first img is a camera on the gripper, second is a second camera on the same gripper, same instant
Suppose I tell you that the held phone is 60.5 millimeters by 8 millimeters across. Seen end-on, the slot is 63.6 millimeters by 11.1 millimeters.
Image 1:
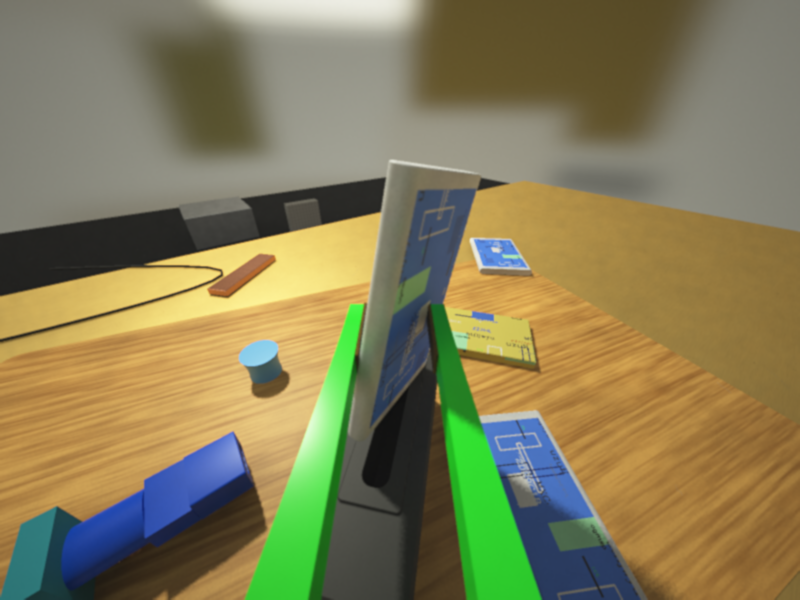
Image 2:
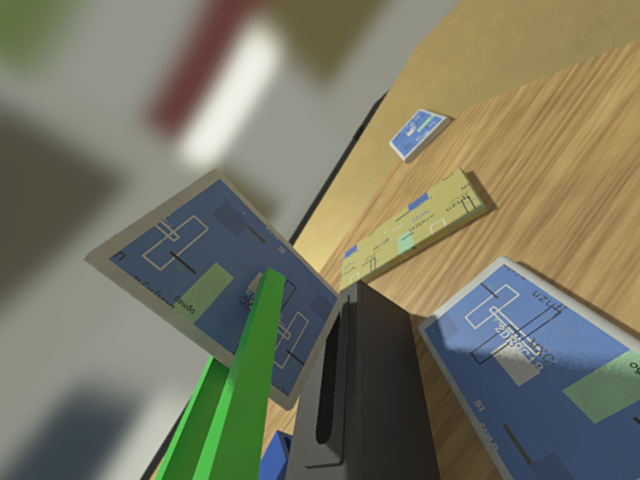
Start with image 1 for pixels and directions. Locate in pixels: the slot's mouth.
(391, 412)
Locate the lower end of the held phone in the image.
(393, 391)
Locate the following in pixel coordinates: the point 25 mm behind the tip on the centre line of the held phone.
(403, 349)
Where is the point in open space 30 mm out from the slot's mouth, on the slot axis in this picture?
(390, 368)
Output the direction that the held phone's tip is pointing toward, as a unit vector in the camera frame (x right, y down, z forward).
[-0.18, 0.87, 0.46]
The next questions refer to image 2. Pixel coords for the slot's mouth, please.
(329, 363)
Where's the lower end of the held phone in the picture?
(317, 346)
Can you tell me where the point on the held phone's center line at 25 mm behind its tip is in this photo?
(284, 316)
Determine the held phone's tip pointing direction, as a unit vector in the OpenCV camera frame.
[0.65, 0.71, 0.28]
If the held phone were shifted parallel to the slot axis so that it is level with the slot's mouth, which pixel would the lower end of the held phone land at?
(330, 353)
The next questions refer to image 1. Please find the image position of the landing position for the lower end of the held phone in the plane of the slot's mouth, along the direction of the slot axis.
(393, 402)
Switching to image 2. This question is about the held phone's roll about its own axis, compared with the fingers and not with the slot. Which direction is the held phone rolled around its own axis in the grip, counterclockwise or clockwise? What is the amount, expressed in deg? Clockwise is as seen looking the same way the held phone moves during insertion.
29.6° clockwise
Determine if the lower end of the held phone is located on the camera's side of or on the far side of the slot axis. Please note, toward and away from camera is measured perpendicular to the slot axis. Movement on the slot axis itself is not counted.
Far side
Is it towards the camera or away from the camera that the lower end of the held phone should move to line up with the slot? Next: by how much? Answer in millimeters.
3.0 mm towards
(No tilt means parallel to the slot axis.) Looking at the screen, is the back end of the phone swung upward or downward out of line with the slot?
upward
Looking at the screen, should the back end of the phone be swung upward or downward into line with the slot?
downward
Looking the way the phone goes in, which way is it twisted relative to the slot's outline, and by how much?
Clockwise, 18.9°
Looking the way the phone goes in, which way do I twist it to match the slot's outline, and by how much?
Counterclockwise, 18.9°
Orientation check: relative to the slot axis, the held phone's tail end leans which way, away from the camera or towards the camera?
Towards
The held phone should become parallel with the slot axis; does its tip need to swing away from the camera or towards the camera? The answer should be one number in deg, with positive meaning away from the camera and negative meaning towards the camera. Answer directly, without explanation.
-3.8
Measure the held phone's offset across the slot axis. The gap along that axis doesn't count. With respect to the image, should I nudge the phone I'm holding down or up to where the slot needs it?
down
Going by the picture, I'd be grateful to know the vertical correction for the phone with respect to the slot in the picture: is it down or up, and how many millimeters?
Down, 4.6 mm
